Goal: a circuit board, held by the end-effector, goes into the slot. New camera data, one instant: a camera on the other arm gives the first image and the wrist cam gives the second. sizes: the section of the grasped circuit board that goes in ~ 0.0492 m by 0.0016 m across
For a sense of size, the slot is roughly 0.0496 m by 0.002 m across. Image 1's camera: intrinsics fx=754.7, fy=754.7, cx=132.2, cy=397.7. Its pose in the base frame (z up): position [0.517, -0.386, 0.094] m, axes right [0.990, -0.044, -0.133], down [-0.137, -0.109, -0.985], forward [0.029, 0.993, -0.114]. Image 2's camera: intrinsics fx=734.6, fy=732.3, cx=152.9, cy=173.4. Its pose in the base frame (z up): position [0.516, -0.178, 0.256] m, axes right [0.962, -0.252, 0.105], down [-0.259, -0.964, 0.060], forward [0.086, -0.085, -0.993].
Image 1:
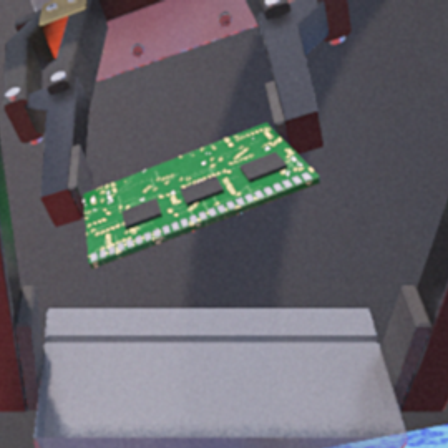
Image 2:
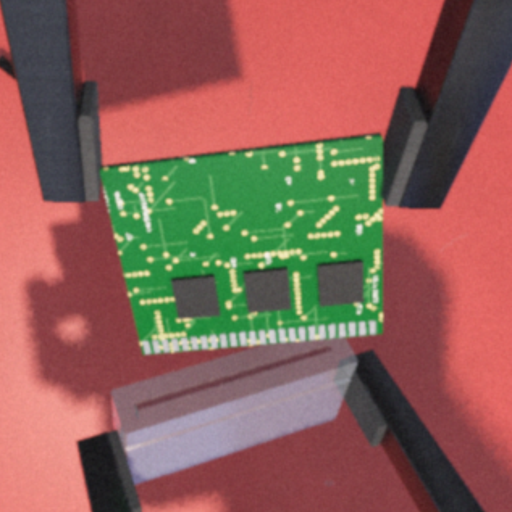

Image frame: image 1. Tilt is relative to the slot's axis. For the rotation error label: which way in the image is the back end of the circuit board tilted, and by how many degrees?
Left, 7°
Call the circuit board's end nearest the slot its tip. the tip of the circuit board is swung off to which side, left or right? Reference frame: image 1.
right
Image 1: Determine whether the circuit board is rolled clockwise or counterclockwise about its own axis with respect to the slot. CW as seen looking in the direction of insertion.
clockwise
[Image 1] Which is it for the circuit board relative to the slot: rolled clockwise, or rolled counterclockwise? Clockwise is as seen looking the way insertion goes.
clockwise
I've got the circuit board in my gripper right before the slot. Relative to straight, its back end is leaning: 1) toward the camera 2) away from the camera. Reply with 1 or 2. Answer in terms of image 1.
2
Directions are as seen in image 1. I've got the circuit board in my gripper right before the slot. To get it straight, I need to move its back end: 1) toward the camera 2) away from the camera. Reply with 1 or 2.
1
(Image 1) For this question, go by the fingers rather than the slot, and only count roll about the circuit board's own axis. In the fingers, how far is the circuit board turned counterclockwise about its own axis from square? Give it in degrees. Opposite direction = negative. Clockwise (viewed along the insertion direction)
-1
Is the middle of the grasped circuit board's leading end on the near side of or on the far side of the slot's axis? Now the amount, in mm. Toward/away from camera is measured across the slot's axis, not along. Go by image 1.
near side, 6 mm
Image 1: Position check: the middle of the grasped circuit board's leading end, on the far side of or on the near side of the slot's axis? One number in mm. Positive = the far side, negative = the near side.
-6
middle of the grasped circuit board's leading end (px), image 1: (202, 223)
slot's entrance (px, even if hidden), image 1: (206, 330)
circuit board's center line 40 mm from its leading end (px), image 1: (177, 168)
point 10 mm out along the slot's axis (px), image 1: (203, 295)
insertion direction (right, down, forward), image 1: [0.00, 0.75, -0.66]
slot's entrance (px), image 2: (236, 375)
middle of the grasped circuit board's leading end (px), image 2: (260, 342)
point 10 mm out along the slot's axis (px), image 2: (240, 353)
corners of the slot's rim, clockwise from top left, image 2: (135, 402), (328, 343), (332, 350), (138, 409)
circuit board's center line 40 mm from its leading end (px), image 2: (241, 181)
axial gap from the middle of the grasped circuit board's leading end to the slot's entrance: 25 mm
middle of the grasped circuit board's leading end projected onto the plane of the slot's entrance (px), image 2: (248, 399)
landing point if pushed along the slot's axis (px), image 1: (211, 305)
